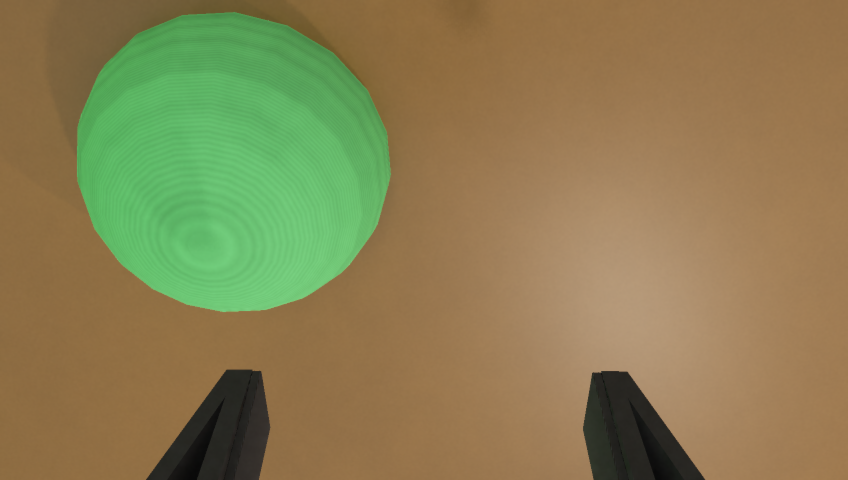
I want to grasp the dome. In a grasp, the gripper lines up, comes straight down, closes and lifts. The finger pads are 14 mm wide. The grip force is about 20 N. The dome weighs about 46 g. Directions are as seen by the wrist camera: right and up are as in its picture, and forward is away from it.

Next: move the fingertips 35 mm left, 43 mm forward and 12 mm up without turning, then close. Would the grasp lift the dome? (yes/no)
no
